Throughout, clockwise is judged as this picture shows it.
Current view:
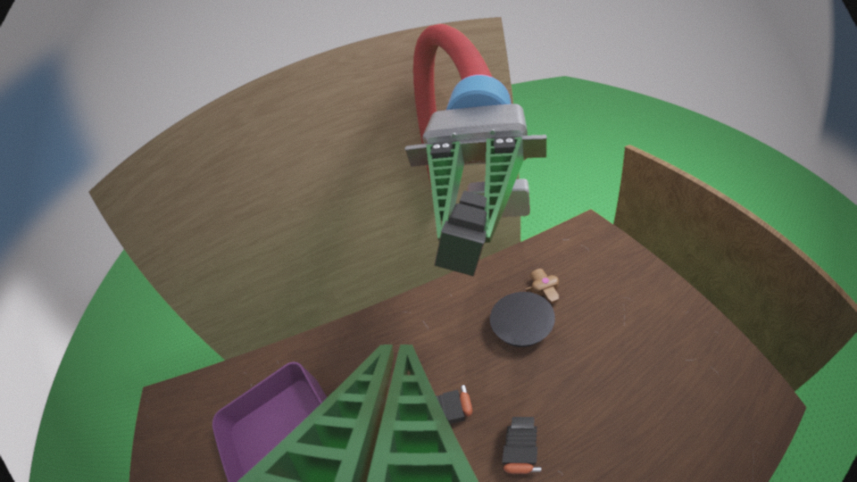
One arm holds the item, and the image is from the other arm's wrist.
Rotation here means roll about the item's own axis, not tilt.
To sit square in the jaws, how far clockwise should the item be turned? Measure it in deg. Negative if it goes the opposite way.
-19
